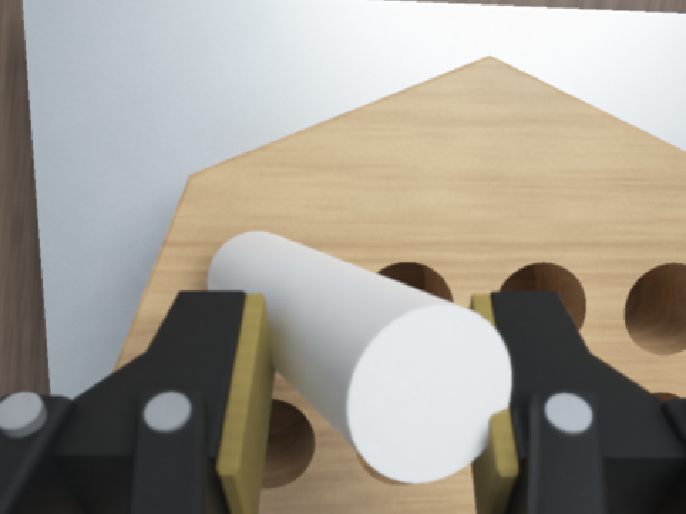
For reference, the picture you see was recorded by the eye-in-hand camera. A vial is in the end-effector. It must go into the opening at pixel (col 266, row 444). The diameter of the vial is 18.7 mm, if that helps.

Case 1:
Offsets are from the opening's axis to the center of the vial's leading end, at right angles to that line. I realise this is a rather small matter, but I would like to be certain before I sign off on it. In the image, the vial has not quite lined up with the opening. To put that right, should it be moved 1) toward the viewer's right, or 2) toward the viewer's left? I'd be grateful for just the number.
1

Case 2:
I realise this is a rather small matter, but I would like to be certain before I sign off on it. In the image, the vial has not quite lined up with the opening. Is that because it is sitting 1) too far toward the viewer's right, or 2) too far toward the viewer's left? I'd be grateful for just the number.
2

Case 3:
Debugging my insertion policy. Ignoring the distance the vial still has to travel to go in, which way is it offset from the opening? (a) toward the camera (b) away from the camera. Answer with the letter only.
a

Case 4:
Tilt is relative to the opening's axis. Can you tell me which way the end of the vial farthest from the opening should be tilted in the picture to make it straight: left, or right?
Left

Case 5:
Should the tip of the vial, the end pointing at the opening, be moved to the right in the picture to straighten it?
Yes
